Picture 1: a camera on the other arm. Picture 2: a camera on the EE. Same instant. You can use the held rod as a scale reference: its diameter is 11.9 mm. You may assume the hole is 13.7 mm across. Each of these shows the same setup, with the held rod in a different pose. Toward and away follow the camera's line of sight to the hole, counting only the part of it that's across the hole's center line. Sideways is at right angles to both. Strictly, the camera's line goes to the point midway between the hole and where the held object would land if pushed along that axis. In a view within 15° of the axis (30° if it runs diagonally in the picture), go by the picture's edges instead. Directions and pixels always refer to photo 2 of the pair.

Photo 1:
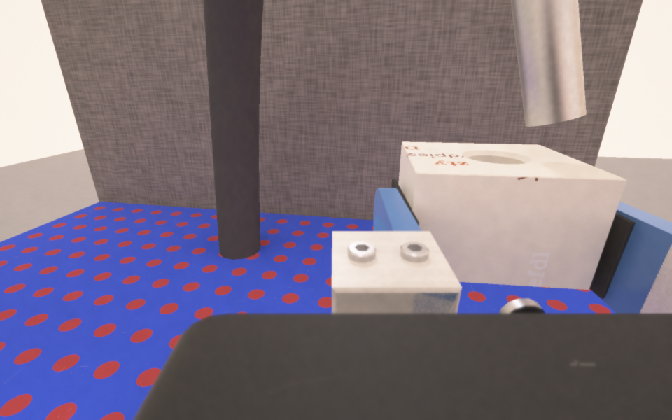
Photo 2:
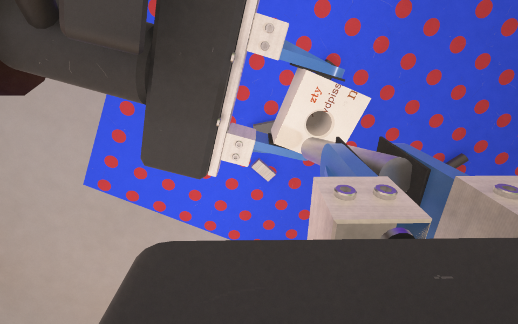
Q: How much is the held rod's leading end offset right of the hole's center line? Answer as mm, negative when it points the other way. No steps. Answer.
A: -5
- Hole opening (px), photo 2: (319, 124)

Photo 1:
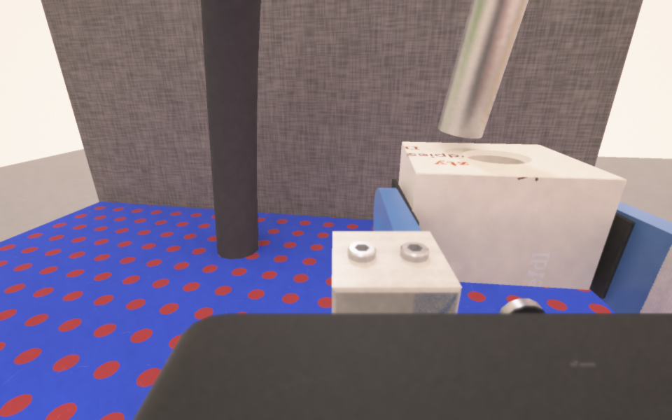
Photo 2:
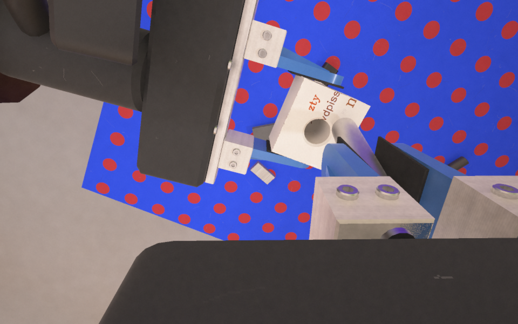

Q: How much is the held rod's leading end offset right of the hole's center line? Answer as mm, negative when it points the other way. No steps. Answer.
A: 12
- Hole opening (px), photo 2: (317, 132)

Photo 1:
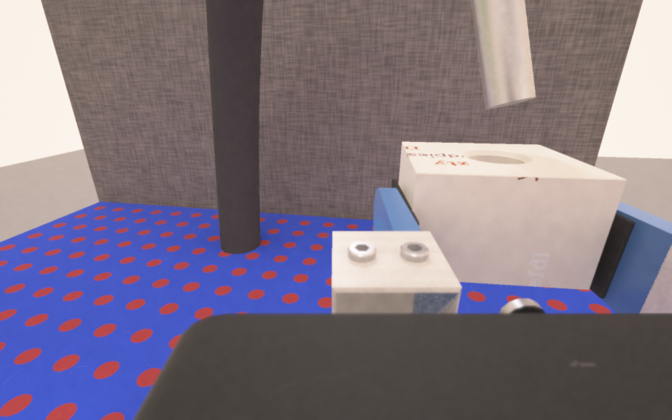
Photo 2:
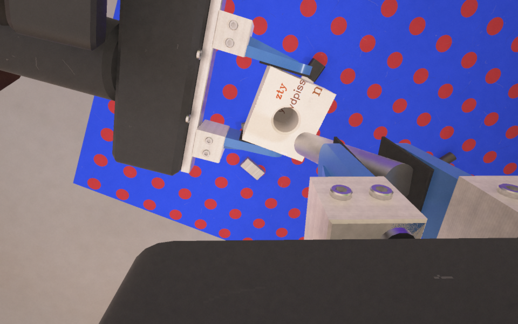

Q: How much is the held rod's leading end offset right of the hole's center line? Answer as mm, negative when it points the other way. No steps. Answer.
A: 3
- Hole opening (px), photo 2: (286, 120)
